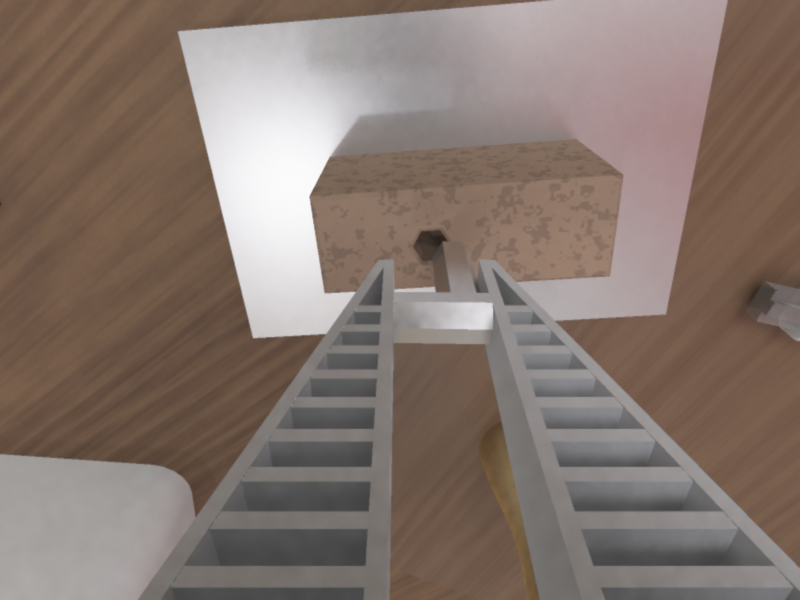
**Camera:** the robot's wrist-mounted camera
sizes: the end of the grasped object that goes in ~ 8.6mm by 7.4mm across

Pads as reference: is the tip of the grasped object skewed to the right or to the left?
Right
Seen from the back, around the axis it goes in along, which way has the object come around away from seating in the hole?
Clockwise
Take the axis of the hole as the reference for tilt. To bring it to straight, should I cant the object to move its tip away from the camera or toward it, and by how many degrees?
Tip toward the camera, 6°
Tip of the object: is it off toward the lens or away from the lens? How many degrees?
Away from the lens, 6°
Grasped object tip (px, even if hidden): (451, 256)
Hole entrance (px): (431, 247)
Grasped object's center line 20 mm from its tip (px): (457, 289)
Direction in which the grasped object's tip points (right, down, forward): [0.03, -0.38, 0.92]
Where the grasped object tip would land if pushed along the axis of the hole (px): (449, 246)
